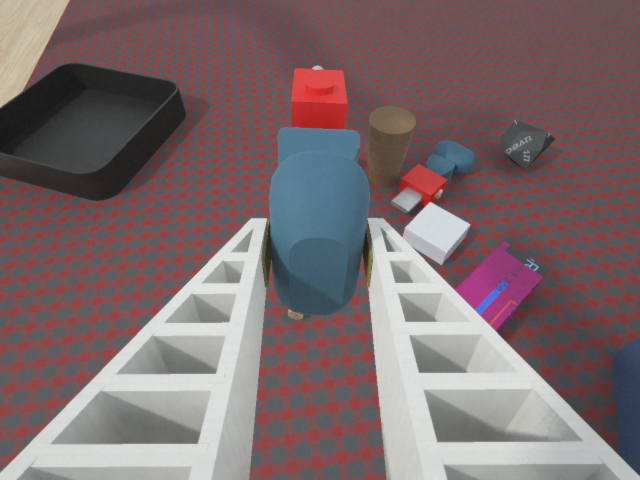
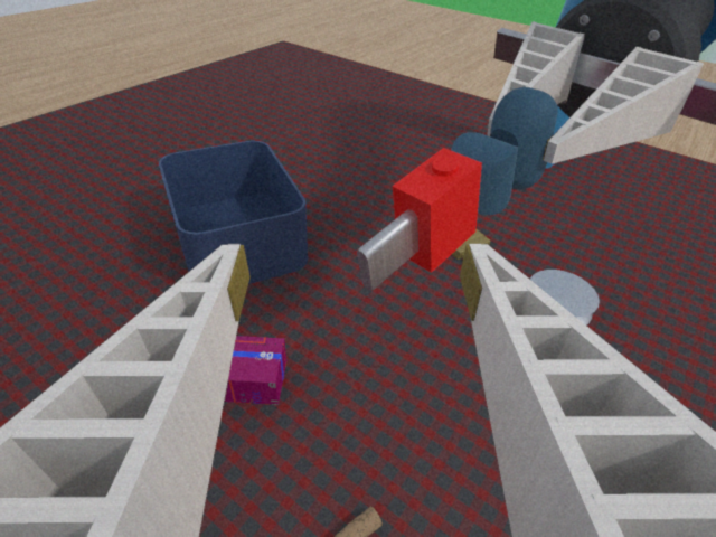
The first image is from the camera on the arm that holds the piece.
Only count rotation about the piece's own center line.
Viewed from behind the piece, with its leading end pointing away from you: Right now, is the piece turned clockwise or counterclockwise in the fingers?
clockwise
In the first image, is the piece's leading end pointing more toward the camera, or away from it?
away
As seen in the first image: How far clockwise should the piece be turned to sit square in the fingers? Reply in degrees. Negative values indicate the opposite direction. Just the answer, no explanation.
-2.6
